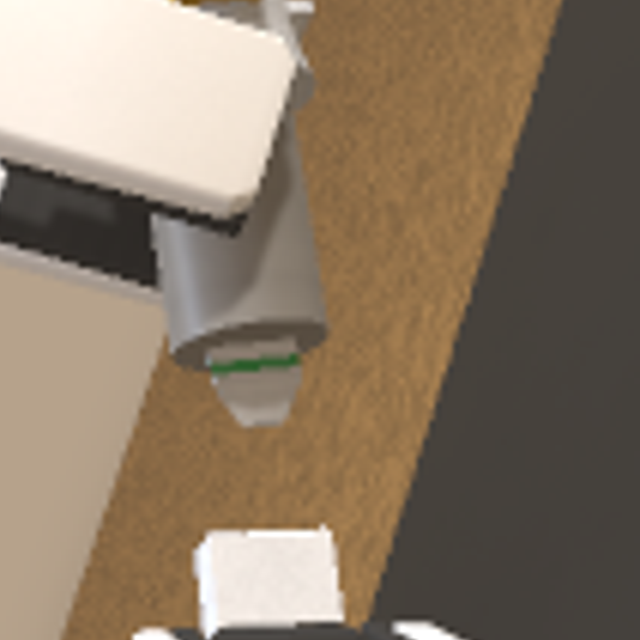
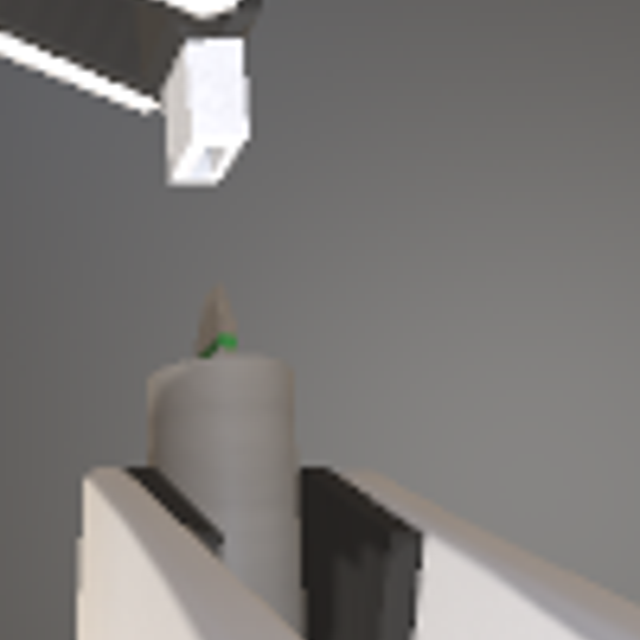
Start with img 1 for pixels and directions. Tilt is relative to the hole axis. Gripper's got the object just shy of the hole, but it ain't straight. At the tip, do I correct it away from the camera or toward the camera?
Toward

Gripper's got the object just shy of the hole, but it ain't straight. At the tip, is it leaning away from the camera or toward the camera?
Away

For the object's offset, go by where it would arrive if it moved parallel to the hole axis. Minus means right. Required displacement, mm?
1 mm
